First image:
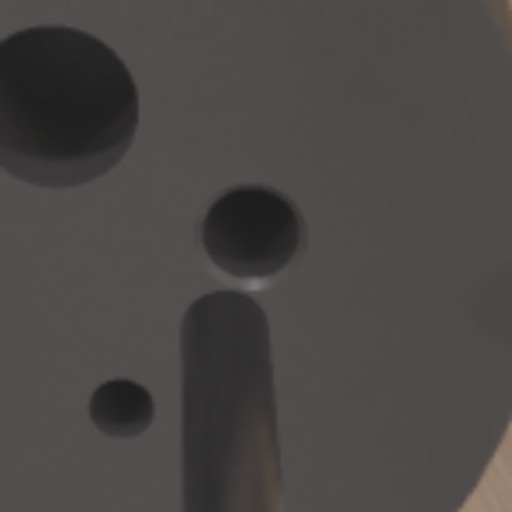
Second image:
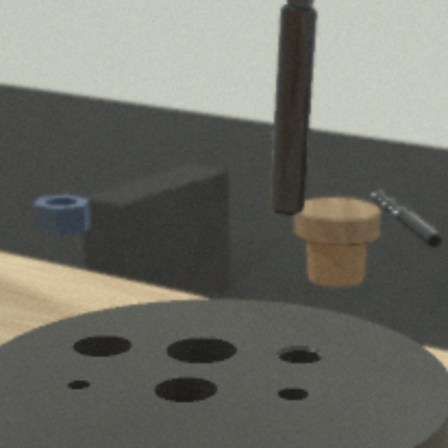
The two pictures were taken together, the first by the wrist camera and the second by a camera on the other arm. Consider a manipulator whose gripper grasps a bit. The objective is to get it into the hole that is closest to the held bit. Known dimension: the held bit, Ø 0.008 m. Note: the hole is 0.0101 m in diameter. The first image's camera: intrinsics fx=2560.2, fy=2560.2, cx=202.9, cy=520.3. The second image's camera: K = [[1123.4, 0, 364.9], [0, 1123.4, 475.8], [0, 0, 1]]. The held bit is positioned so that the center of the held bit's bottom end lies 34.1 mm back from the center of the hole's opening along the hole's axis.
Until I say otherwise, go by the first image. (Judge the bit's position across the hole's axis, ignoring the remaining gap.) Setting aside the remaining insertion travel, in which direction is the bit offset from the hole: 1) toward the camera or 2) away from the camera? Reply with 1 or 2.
1
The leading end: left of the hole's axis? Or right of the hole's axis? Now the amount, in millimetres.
Left, 2 mm
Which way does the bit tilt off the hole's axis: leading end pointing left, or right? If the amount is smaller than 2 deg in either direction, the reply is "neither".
Left
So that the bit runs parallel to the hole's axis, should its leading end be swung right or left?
Right
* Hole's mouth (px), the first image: [250, 237]
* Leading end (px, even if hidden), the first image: [224, 327]
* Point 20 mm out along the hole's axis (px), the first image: [244, 315]
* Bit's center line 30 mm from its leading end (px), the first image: [232, 483]
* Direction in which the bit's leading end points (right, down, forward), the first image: [-0.01, -0.48, 0.88]
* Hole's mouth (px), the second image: [300, 354]
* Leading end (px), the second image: [286, 211]
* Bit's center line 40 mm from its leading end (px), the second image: [297, 27]
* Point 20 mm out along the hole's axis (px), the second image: [301, 275]
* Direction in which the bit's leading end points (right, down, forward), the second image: [-0.09, 0.89, 0.44]
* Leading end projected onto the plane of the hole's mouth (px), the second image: [285, 348]
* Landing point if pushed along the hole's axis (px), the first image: [237, 191]
